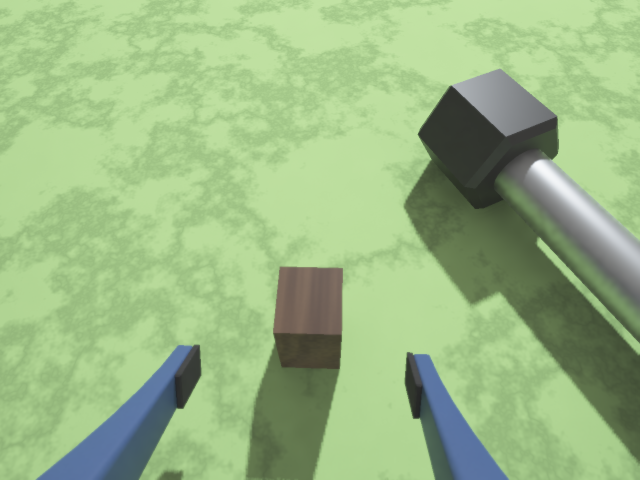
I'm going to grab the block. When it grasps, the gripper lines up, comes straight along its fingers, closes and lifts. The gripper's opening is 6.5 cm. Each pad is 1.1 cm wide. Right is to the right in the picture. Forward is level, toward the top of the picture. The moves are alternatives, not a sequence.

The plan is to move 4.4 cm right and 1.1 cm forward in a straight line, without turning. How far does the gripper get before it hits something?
About 2.5 cm

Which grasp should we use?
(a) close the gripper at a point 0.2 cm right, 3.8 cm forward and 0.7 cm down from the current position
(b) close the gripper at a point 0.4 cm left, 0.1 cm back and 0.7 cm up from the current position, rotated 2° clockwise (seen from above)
(a)

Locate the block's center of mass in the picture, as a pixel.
(310, 319)

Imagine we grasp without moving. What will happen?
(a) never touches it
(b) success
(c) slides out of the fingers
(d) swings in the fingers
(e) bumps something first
a

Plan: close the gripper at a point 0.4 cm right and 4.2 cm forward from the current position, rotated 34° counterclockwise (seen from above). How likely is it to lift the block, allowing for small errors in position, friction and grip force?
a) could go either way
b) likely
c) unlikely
a
